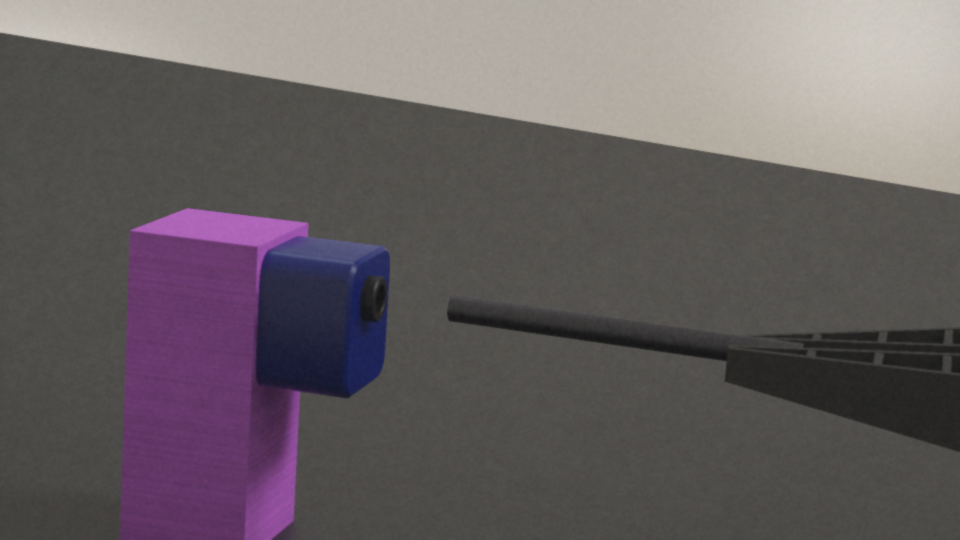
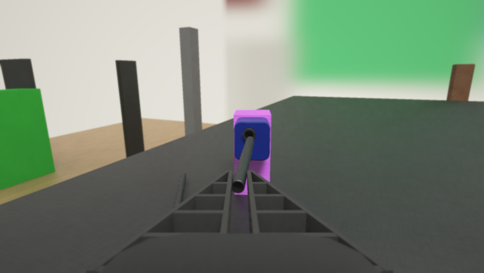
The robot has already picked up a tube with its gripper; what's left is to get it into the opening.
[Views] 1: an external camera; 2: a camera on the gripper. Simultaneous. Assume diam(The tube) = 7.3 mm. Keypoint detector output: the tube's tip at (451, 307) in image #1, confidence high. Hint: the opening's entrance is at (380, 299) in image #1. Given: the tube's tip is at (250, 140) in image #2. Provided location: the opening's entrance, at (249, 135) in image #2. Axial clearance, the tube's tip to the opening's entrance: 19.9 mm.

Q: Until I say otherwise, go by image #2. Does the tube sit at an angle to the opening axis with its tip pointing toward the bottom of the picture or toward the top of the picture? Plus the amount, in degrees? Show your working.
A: Tip at (250, 140)
50 mm back along its center line: (245, 158)
If it were straight, that would be at (249, 159)
The difference has a component of 0.1 px toward the top of the picture
At about 1.41 px/mm, that's 0.1 / 1.41 = 0.1 mm
Its tail end leans asin(0.1 / 50) = 0° that way
Final answer: 0°
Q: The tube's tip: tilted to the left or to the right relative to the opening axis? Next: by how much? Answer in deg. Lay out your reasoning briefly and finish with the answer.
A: Tip at (250, 140)
50 mm back along its center line: (245, 158)
If it were straight, that would be at (249, 159)
The difference has a component of 4.0 px to the left
At about 1.47 px/mm, that's 4.0 / 1.47 = 2.7 mm
Its tail end leans asin(2.7 / 50) = 3° that way, so its tip points to the right
Final answer: 3° right
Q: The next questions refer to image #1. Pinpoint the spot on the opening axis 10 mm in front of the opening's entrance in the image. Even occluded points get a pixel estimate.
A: (415, 304)
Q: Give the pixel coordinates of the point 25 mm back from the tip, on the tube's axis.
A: (539, 320)
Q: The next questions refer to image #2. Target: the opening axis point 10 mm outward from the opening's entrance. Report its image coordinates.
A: (248, 137)
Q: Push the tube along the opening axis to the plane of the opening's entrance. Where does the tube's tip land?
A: (250, 135)
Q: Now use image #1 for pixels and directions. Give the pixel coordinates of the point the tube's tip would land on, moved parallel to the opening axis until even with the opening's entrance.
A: (382, 298)
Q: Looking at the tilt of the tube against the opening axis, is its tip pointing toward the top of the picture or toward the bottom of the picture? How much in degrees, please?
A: 1° up
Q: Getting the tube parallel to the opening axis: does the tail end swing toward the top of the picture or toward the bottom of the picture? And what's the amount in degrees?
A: 1° up
